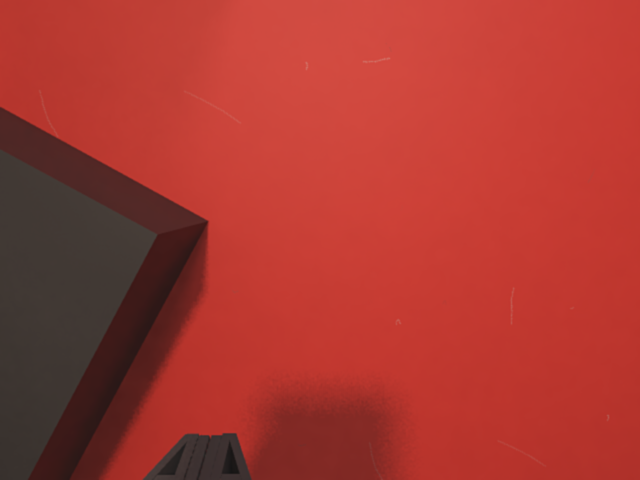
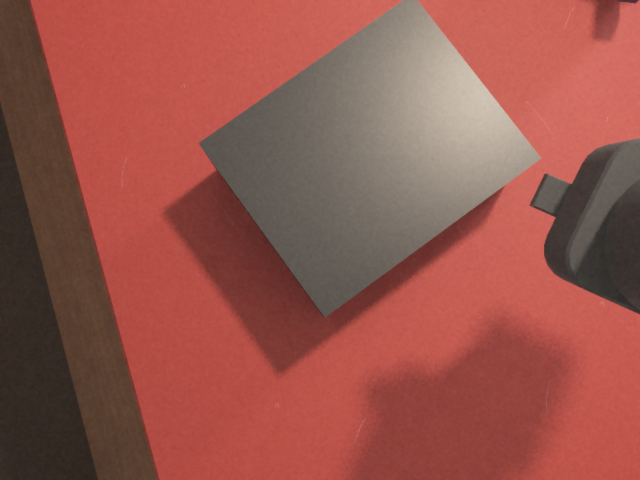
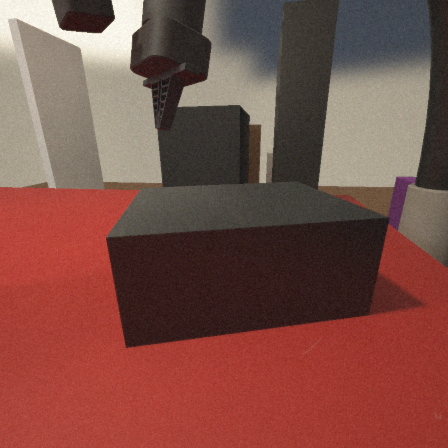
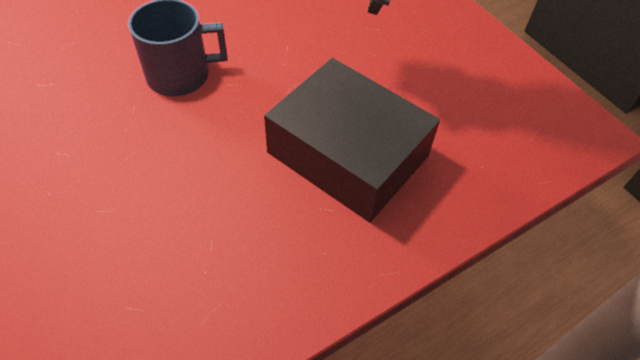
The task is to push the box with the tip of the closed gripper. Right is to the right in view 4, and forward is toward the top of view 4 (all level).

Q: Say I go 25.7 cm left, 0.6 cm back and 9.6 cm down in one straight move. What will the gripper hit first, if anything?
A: The mug
